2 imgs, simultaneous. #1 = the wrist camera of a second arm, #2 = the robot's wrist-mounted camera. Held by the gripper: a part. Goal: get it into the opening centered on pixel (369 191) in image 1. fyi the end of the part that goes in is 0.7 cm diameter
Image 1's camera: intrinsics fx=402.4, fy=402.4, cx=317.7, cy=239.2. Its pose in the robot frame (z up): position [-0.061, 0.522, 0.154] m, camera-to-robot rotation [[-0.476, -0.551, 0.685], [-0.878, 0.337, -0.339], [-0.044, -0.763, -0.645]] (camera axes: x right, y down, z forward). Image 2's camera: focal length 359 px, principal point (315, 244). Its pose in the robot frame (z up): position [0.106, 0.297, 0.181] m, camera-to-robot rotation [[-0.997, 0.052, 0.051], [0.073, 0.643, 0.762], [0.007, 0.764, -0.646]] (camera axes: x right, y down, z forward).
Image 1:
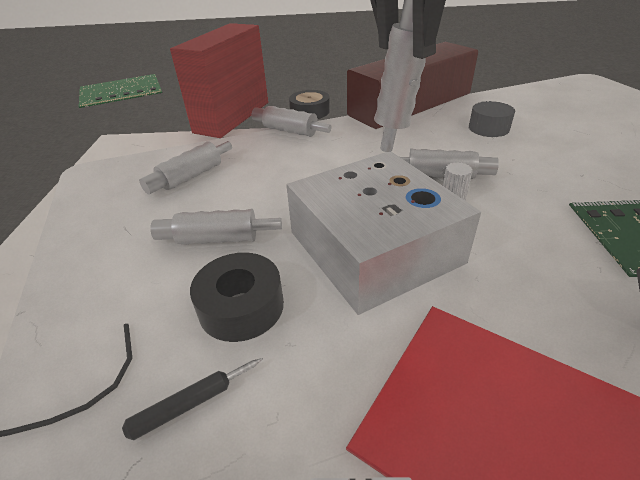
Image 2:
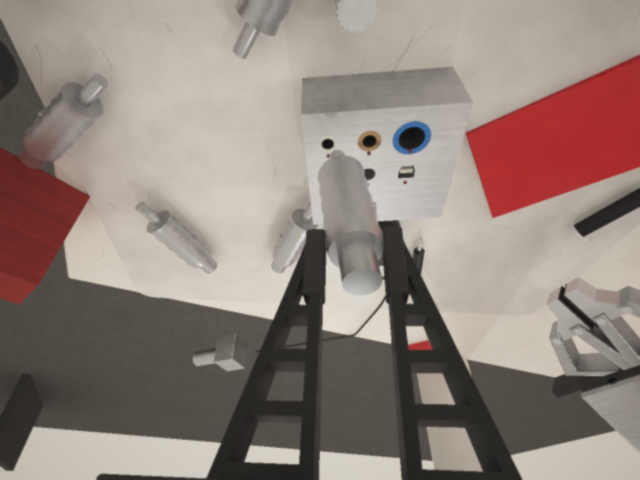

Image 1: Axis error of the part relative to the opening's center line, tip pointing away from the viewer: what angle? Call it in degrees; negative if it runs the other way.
-1
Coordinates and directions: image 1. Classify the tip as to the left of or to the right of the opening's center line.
right
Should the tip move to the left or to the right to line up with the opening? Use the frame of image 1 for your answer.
left
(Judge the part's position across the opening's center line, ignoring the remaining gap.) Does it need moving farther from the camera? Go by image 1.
No.
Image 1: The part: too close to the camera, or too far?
Too far
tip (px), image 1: (386, 149)
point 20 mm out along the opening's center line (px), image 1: (371, 157)
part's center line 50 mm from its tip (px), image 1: (406, 54)
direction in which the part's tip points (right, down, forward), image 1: [-0.09, 0.76, 0.64]
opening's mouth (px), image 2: (367, 174)
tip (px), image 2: (337, 156)
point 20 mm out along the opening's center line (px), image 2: (372, 201)
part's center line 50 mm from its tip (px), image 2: (351, 228)
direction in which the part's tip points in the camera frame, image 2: [-0.05, -0.68, 0.73]
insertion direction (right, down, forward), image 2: [-0.01, -0.76, 0.65]
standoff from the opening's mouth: 12 mm
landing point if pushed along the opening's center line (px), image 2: (336, 141)
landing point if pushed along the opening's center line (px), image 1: (384, 167)
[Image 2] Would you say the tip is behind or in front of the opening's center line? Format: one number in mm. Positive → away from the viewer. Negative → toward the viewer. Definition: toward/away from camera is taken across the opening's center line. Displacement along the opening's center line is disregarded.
-22
